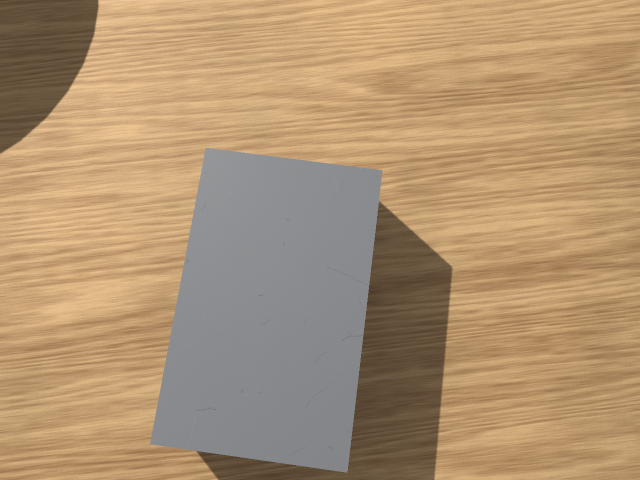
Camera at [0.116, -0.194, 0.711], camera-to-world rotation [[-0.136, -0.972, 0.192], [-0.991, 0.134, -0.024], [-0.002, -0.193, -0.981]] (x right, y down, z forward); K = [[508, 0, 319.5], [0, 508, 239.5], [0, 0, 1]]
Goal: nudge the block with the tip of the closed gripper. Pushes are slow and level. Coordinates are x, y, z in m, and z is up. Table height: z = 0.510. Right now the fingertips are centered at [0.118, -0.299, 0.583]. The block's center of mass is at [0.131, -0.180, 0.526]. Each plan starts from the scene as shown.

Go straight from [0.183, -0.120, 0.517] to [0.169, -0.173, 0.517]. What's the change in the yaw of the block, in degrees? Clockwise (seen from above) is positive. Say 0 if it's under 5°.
18

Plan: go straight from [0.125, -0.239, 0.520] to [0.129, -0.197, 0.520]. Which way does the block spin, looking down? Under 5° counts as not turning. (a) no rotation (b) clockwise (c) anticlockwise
a

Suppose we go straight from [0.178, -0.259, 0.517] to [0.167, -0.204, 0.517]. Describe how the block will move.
It slides, and turns counterclockwise by about 20° (seen from above).
